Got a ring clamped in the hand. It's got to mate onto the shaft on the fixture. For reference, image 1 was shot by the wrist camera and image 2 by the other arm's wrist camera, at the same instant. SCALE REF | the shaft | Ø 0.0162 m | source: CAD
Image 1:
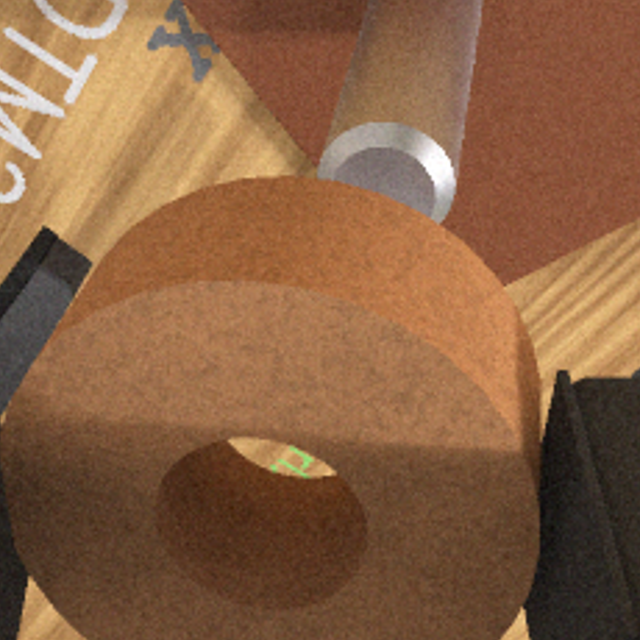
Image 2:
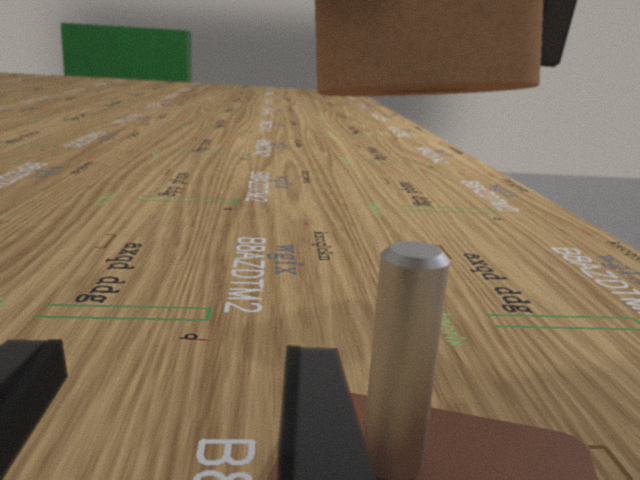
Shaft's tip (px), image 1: (383, 194)
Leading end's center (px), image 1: (298, 401)
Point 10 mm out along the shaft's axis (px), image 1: (372, 243)
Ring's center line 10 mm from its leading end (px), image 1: (280, 461)
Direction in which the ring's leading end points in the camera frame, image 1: [0.18, -0.59, 0.79]
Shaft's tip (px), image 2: (415, 249)
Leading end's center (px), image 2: (424, 91)
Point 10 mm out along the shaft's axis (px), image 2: (420, 207)
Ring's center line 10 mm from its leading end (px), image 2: (425, 41)
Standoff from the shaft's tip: 36.1 mm
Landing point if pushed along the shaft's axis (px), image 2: (407, 252)
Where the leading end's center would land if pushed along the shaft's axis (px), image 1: (350, 199)

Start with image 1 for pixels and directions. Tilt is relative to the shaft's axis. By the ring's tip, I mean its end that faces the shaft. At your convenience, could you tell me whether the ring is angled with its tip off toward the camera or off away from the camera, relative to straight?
Away

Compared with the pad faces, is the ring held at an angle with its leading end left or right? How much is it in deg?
10° right

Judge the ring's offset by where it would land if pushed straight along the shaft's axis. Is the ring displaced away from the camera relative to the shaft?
Yes

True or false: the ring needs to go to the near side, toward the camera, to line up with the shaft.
True

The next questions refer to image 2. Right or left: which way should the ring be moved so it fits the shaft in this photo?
right

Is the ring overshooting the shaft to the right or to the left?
left
